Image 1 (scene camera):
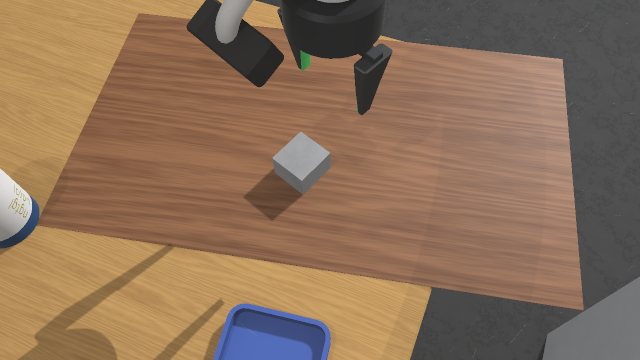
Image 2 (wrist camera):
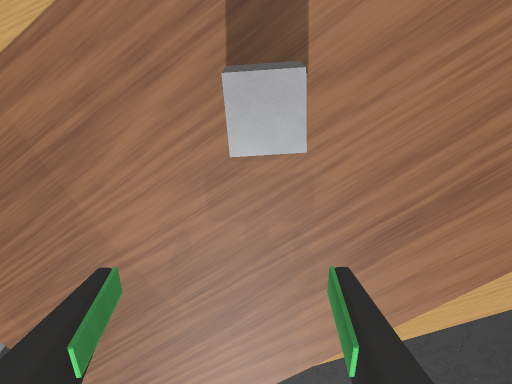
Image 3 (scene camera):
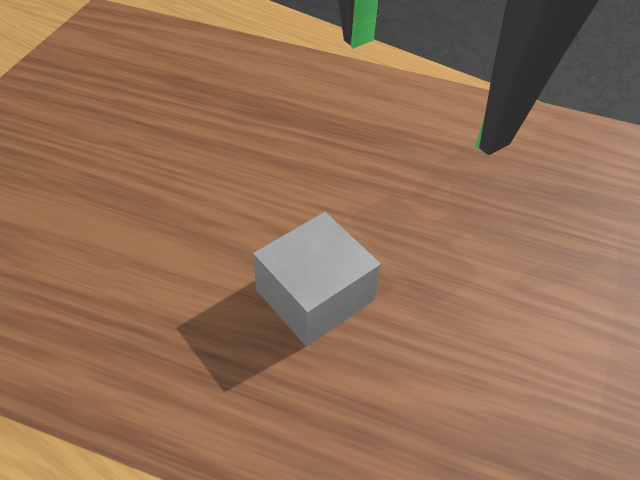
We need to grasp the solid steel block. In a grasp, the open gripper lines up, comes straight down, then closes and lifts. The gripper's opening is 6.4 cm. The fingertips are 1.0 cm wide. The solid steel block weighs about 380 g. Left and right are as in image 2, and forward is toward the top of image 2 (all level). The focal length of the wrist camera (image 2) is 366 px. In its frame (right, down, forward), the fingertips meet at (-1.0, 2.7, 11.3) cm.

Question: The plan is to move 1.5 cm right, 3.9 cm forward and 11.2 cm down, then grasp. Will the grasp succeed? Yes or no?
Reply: Yes

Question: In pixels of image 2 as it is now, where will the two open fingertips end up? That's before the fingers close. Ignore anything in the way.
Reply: (206, 88) and (325, 88)

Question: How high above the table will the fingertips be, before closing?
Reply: 0.8 cm

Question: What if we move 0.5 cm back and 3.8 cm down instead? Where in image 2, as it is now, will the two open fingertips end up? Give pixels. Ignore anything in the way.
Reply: (153, 229) and (310, 228)

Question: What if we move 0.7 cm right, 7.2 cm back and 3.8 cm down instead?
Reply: (183, 348) and (315, 347)
